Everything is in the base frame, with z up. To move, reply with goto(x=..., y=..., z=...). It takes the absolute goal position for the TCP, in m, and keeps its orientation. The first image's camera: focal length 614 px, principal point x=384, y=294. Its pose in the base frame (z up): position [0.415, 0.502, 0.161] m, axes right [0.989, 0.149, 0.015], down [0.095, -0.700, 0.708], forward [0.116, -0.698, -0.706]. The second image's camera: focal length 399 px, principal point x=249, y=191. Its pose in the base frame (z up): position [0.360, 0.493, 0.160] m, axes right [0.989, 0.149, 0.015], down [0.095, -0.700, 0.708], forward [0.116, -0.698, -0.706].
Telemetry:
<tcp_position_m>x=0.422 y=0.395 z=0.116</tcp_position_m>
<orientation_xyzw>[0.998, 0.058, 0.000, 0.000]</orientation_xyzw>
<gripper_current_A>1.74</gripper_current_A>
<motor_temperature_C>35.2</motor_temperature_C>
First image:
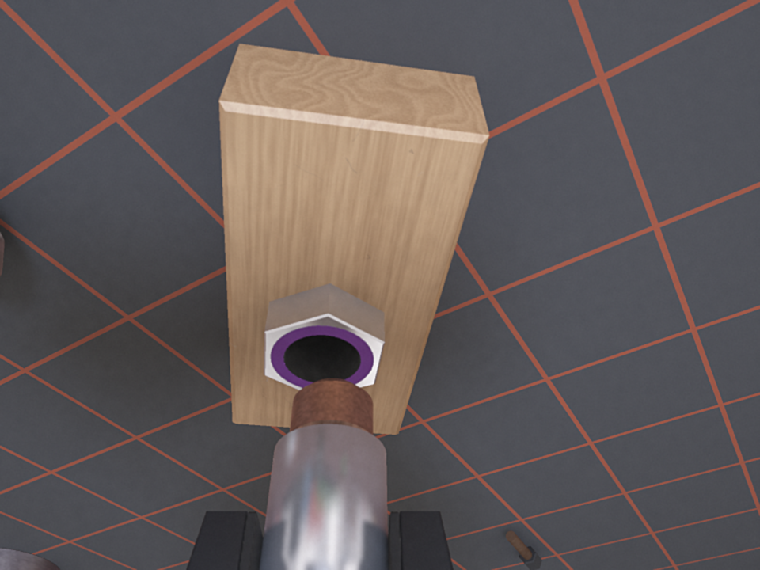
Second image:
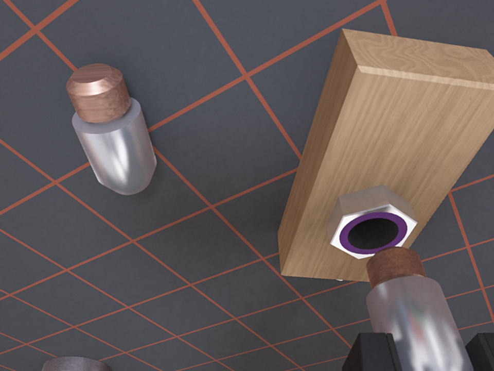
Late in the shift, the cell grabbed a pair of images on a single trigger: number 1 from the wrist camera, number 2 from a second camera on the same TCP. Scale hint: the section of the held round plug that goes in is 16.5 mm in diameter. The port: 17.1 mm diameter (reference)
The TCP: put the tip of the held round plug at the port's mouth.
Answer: goto(x=0.419, y=0.393, z=0.106)
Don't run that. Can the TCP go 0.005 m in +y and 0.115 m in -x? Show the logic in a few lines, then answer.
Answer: Now at x=0.422 y=0.395 z=0.116
Move by x=-0.115 y=0.005 z=0.000
x: 0.422 - 0.115 = 0.307
y: 0.395 + 0.005 = 0.400
z: 0.116 + 0.000 = 0.116
Answer: goto(x=0.307, y=0.400, z=0.116)
